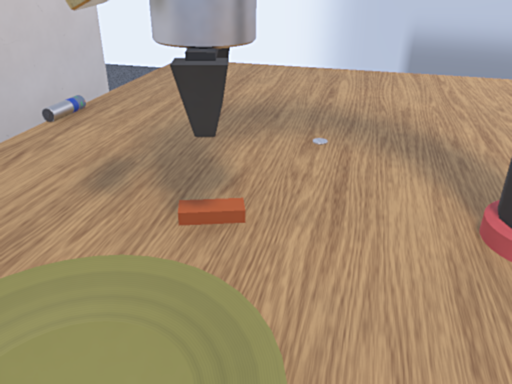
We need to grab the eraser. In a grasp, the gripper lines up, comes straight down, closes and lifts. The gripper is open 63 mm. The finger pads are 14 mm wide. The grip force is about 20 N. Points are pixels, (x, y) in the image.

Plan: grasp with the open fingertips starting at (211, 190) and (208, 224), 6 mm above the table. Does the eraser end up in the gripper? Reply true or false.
true
